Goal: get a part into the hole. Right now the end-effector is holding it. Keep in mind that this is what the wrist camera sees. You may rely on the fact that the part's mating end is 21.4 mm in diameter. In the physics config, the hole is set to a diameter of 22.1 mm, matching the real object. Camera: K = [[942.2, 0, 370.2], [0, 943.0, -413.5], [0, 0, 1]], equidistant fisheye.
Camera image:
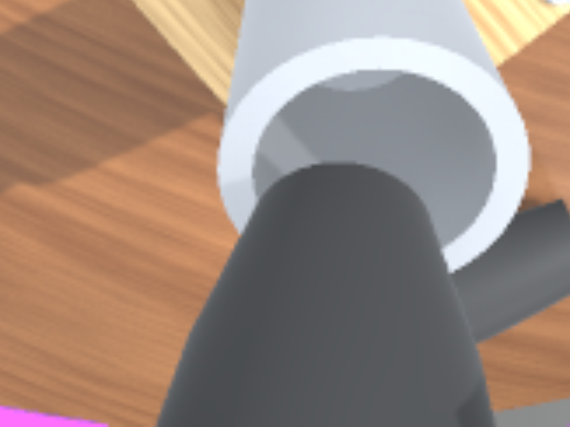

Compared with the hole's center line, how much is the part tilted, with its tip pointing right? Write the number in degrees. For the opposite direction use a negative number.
4

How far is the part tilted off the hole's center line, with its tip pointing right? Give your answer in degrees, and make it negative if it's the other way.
4

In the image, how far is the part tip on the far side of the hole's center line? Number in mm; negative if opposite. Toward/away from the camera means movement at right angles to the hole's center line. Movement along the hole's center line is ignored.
5.4

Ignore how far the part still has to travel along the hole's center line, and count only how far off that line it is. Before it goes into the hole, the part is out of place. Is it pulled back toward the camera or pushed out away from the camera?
Pushed out

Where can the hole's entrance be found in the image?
(375, 174)

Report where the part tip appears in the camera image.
(341, 236)

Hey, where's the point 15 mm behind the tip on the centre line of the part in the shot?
(334, 334)

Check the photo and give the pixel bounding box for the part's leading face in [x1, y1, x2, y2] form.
[250, 162, 432, 304]

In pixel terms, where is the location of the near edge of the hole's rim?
(364, 70)

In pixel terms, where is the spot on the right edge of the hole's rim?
(496, 159)

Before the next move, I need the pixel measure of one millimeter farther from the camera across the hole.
9.0

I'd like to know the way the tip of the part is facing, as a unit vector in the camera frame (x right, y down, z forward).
[0.01, 0.11, 0.99]

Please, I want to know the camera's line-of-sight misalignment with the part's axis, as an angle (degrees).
33

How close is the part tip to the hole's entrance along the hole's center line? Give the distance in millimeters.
2.0 mm

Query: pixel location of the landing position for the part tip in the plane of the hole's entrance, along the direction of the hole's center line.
(340, 225)
